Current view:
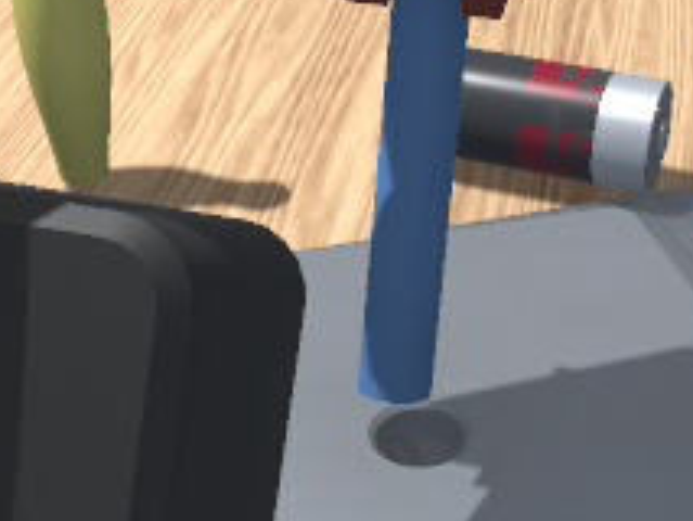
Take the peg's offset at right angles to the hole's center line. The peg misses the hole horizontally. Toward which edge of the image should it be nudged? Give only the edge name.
right
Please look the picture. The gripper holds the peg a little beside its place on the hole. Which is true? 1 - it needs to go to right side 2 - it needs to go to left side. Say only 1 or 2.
1
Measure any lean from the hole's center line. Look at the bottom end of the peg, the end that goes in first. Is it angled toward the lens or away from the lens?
toward
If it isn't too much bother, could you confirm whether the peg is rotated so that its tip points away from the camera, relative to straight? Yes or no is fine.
No
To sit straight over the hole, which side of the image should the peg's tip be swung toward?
Right
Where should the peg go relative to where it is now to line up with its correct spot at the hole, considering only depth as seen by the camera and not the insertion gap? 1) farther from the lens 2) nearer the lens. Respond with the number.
2
